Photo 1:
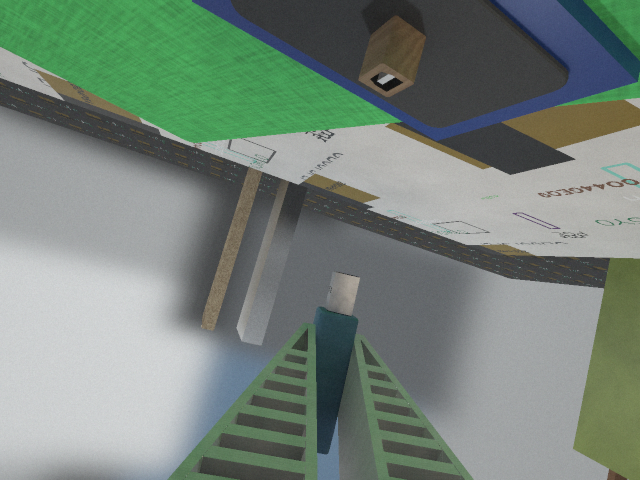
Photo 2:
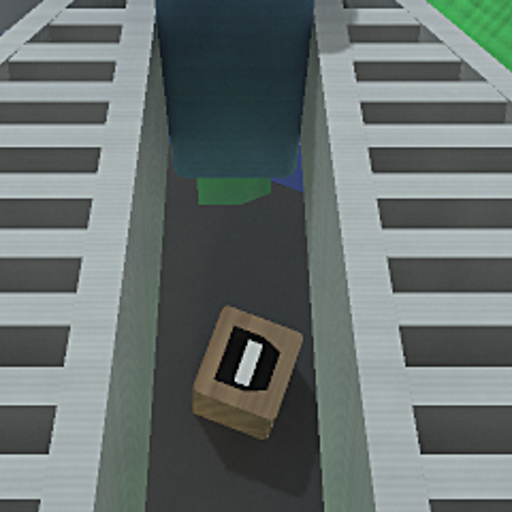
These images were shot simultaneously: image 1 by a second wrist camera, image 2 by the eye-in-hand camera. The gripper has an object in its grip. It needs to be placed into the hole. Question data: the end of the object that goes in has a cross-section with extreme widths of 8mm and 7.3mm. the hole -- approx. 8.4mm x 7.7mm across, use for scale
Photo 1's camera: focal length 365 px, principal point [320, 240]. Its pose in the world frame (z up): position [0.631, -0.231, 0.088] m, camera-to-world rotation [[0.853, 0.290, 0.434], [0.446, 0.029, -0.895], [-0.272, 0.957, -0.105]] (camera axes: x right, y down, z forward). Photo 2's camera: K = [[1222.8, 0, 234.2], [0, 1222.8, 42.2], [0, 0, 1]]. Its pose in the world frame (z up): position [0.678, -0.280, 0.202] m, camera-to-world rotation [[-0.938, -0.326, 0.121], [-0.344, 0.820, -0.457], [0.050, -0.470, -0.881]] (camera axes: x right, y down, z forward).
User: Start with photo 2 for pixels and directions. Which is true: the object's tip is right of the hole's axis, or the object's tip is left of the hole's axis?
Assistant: left

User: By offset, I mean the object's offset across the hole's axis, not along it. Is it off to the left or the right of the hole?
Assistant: left

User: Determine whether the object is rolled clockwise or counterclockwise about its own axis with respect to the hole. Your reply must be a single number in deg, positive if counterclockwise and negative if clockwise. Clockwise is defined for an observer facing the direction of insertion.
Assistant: 20

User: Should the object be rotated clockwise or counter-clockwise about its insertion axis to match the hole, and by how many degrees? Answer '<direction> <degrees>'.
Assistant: clockwise 20

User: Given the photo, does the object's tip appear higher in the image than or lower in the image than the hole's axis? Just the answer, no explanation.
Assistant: higher

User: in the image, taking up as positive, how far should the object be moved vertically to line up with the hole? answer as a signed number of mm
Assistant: -5 mm

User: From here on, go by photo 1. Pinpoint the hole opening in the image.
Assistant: [385, 81]

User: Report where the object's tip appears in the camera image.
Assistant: [345, 273]

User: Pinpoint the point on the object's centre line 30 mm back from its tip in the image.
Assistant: [323, 371]

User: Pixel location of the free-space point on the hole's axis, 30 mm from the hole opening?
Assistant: [360, 172]

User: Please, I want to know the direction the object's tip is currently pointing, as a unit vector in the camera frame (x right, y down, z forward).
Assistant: [0.23, -0.97, 0.08]

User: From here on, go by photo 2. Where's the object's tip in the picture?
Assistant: [234, 169]

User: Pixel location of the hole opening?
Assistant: [248, 361]

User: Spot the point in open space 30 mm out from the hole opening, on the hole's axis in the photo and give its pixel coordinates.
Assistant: [263, 303]

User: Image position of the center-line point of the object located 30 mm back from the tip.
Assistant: [234, 22]

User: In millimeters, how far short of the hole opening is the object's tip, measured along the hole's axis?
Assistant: 60 mm

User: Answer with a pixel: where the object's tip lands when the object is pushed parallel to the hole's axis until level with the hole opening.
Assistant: [214, 324]

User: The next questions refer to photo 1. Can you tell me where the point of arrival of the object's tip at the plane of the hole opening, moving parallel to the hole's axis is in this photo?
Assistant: [394, 94]
